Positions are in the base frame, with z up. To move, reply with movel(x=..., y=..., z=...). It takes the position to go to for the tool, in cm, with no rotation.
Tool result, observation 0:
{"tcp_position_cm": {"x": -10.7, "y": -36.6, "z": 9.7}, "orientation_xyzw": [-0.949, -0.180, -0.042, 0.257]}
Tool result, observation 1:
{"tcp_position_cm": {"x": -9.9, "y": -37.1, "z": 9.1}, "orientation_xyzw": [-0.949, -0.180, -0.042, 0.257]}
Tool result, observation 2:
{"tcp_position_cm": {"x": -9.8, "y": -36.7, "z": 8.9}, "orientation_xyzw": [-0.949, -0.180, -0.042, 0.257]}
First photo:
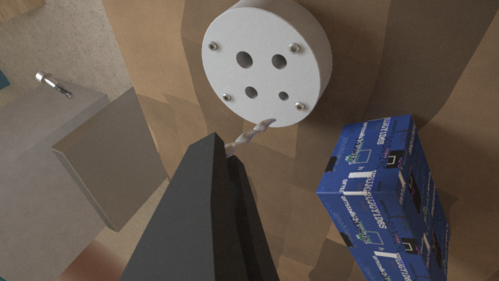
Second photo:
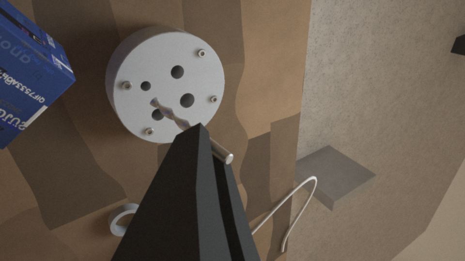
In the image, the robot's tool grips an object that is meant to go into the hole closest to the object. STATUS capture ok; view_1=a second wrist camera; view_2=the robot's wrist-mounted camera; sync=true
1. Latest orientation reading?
[-0.949, -0.180, -0.042, 0.257]

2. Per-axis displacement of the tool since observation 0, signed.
{"x": 0.9, "y": -0.1, "z": -0.8}

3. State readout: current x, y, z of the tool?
{"x": -9.8, "y": -36.7, "z": 8.9}

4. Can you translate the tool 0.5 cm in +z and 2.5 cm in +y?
movel(x=-9.8, y=-34.2, z=9.4)

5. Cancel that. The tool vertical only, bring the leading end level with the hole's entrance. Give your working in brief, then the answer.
Now at {"x": -9.8, "y": -36.7, "z": 8.9}
Move by {"x": 0.0, "y": 0.0, "z": -2.4}
x: -9.8 + 0.0 = -9.8
y: -36.7 + 0.0 = -36.7
z: 8.9 - 2.4 = 6.5
Answer: movel(x=-9.8, y=-36.7, z=6.5)
